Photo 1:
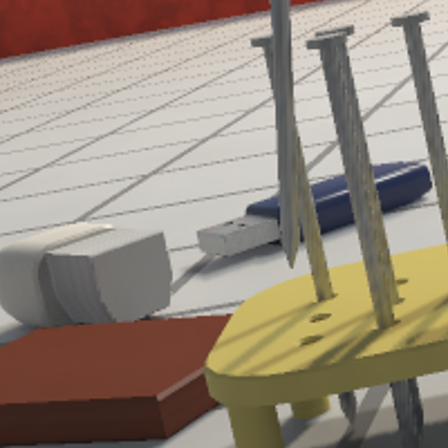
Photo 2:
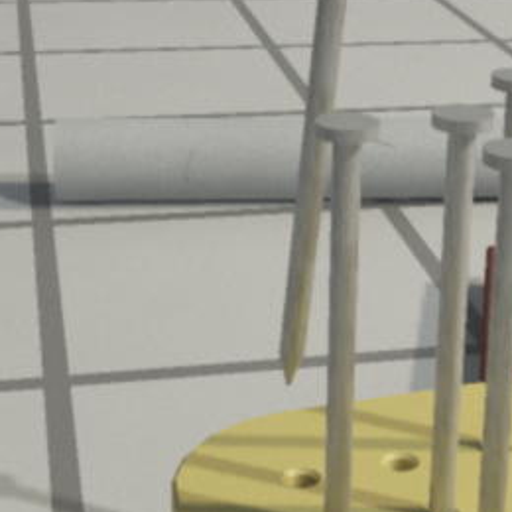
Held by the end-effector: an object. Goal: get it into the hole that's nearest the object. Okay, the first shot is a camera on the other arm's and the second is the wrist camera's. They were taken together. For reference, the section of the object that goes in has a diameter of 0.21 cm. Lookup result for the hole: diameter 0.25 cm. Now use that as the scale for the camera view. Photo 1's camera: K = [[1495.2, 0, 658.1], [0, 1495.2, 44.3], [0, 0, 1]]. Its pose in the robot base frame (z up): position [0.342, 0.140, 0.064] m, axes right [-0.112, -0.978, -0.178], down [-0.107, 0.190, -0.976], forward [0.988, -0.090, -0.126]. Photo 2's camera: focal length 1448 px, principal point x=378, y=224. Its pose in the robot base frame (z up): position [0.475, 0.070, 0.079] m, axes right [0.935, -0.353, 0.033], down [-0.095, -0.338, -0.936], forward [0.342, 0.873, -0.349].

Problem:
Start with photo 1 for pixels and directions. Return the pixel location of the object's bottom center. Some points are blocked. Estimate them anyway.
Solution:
x=291, y=268
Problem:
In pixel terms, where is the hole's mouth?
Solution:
x=308, y=340
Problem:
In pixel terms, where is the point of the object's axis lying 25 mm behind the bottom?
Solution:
x=281, y=43
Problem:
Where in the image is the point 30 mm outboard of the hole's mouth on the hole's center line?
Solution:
x=252, y=80
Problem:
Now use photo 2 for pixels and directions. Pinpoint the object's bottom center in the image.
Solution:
x=288, y=385
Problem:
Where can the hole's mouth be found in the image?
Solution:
x=301, y=477
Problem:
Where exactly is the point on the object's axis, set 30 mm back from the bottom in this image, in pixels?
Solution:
x=327, y=36
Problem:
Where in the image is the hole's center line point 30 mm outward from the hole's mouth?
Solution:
x=307, y=130
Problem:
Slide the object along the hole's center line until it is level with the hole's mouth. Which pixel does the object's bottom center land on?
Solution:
x=286, y=480
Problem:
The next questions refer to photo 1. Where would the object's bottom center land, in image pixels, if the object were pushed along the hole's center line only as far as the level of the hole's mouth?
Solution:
x=308, y=343
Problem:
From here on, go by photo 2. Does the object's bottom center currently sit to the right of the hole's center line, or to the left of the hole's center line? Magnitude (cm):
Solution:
Left, 0.1 cm
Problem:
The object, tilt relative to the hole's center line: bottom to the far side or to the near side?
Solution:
Far side
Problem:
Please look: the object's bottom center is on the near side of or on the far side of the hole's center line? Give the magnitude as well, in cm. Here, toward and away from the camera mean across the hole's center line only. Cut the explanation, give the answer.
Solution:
Near side, 0.1 cm
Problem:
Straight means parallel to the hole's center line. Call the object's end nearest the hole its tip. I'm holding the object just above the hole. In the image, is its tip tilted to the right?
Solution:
No
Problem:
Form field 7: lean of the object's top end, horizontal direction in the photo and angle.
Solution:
Right, 5°
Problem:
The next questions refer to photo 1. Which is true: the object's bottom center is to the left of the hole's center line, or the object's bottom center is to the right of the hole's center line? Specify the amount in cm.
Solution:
0.0 cm
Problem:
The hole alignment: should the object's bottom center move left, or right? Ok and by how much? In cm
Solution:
0.0 cm
